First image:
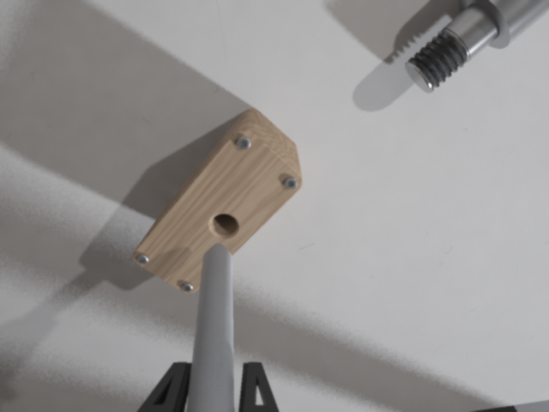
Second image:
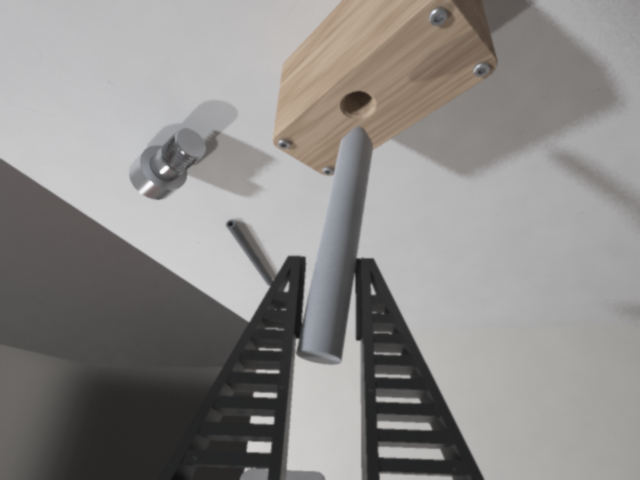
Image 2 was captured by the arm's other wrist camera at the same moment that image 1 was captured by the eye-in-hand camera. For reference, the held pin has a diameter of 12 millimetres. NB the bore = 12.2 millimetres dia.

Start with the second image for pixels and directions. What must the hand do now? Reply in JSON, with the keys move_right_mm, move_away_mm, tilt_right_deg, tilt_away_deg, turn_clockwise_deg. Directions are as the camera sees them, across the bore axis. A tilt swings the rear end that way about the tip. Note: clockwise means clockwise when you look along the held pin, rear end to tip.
{"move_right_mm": -0.4, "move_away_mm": 1.8, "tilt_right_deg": 7, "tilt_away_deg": 4, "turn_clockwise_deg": 0}
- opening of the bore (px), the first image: (223, 226)
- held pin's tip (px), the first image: (218, 248)
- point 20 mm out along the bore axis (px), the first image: (216, 250)
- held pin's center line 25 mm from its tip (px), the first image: (216, 289)
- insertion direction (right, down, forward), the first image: [0.00, -0.45, 0.89]
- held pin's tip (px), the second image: (359, 132)
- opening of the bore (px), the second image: (358, 105)
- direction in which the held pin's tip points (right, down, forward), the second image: [0.17, -0.84, 0.51]
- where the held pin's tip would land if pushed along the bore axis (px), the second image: (359, 101)
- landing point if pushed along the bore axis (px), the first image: (223, 229)
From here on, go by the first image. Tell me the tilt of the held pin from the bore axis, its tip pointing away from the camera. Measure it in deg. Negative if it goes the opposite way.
-1
